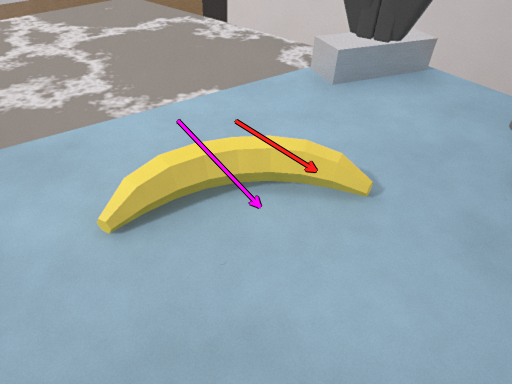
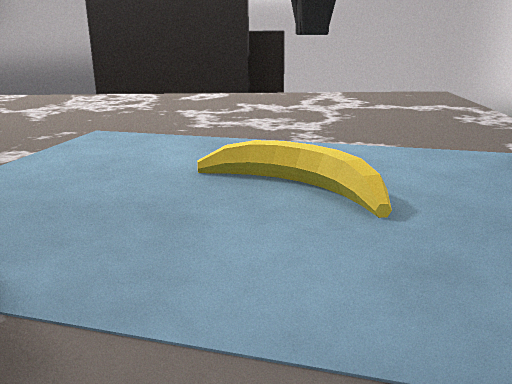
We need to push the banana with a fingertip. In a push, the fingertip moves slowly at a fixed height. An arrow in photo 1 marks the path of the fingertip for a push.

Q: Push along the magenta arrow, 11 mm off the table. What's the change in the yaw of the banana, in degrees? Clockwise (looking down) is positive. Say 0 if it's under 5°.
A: -41
